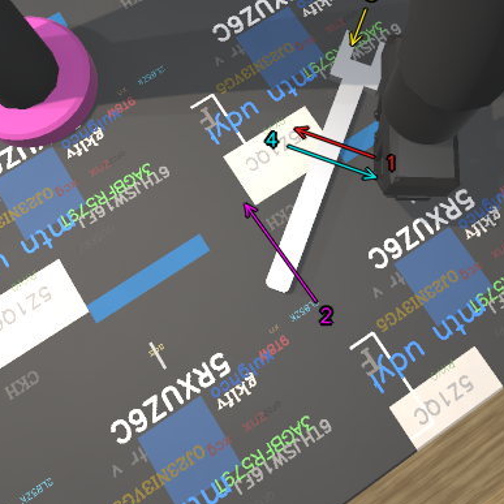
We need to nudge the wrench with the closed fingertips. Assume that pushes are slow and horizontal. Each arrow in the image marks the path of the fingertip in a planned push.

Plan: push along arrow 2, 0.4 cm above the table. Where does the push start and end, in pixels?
From (315, 301) to (245, 204)

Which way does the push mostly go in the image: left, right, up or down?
up

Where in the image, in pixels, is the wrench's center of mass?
(328, 147)

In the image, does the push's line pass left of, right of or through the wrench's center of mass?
Left of it

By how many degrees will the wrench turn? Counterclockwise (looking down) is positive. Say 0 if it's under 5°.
-31
